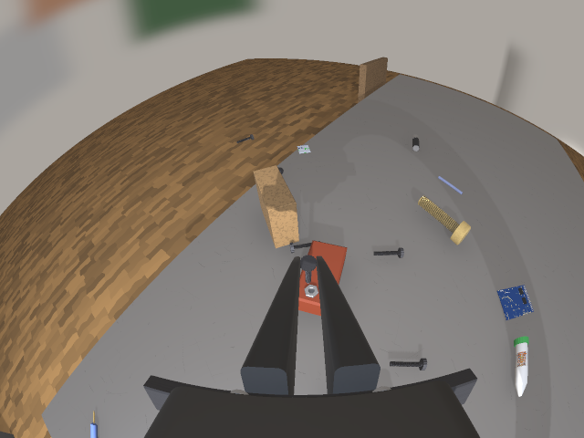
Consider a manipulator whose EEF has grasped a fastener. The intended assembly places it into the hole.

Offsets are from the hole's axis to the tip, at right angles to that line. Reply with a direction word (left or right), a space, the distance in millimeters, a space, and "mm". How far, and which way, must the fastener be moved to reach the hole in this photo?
right 3 mm
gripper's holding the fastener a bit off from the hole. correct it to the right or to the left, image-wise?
to the right
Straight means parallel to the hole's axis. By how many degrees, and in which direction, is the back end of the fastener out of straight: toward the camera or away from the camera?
6°, toward the camera
